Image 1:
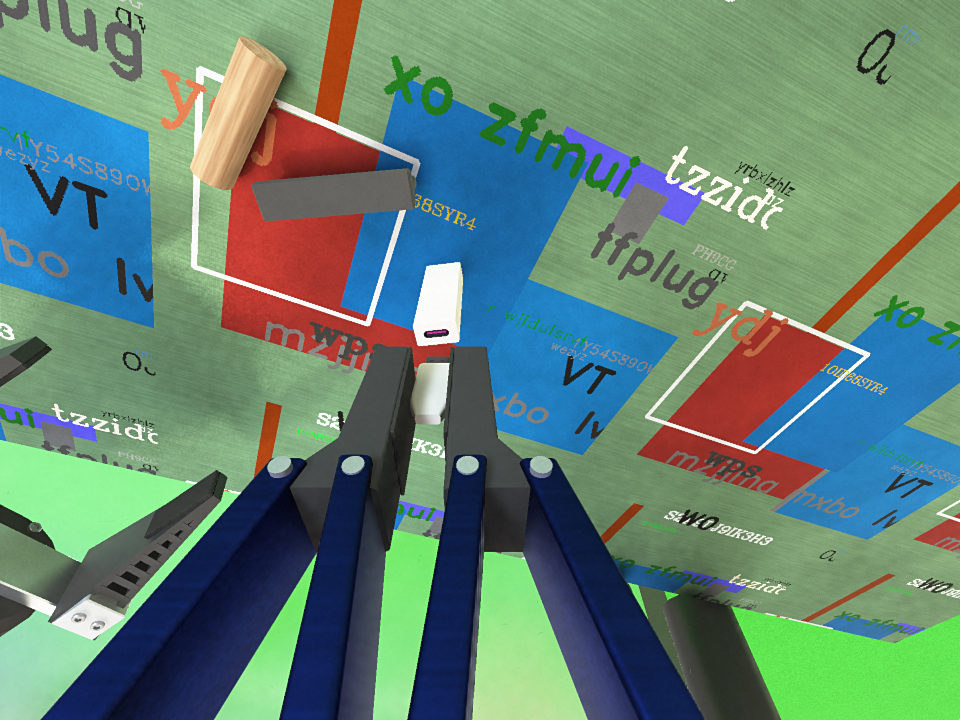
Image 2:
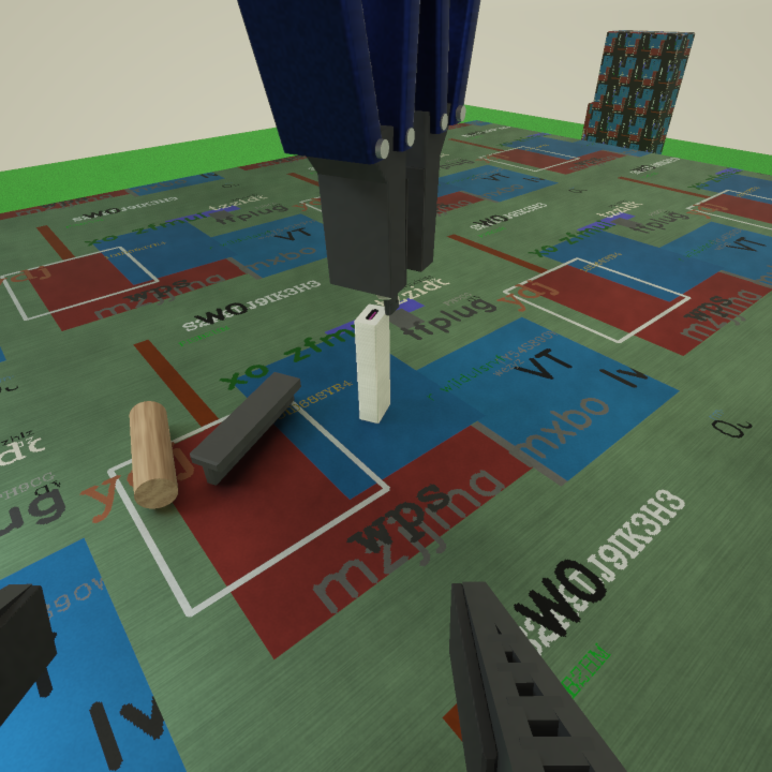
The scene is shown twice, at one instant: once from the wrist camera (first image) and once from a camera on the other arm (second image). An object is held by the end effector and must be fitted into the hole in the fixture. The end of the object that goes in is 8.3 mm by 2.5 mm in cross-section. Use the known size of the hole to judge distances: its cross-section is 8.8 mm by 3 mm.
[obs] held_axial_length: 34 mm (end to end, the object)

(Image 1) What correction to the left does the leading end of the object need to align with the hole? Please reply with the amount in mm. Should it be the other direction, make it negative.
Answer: 2

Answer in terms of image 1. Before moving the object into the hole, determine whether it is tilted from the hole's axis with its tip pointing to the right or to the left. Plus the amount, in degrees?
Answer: 1 degree right

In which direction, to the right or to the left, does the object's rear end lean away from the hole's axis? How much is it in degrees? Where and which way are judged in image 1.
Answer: 1 degree left

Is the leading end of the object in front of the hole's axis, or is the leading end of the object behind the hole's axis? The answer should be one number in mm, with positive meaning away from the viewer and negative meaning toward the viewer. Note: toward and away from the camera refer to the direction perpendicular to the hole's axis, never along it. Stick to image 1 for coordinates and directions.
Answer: 8

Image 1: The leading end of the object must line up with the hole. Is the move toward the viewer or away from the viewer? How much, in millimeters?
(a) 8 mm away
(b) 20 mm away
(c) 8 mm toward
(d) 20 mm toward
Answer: c

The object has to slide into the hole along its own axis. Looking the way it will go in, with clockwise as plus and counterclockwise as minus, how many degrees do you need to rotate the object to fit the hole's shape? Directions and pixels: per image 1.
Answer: -7°

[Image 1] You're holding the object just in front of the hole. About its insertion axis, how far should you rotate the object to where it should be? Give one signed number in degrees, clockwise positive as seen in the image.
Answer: -7°

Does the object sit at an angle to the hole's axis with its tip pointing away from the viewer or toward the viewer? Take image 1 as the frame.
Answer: away

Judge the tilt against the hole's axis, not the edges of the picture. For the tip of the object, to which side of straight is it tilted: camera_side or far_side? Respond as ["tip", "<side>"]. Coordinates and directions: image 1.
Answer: ["tip", "far_side"]

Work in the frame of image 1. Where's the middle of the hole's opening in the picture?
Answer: (436, 333)

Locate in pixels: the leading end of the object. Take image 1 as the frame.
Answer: (438, 359)

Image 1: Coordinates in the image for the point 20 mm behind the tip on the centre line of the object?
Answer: (432, 391)

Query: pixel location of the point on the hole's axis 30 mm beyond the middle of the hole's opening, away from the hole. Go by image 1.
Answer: (428, 391)

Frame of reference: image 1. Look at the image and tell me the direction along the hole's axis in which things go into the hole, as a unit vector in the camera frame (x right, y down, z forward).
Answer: [0.00, -0.59, 0.81]

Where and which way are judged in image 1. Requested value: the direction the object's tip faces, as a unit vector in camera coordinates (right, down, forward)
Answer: [0.00, -0.48, 0.87]

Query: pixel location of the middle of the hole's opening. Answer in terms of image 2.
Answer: (372, 314)

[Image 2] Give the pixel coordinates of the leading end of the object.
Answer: (392, 311)

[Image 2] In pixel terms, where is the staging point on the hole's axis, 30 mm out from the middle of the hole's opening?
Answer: (369, 236)

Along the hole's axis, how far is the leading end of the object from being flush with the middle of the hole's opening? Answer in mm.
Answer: 3 mm

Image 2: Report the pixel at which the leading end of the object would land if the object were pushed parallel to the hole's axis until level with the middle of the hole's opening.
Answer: (392, 318)

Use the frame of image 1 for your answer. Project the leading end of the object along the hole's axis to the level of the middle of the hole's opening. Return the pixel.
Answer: (438, 353)

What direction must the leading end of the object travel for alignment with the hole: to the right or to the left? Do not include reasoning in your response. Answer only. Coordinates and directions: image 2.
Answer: left
